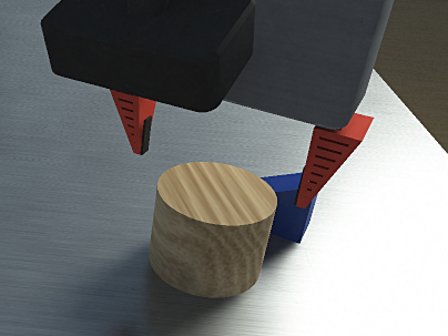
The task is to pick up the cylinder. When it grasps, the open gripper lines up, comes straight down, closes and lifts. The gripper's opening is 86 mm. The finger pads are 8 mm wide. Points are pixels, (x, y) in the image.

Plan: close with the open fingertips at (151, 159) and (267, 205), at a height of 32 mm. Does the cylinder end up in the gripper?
No.
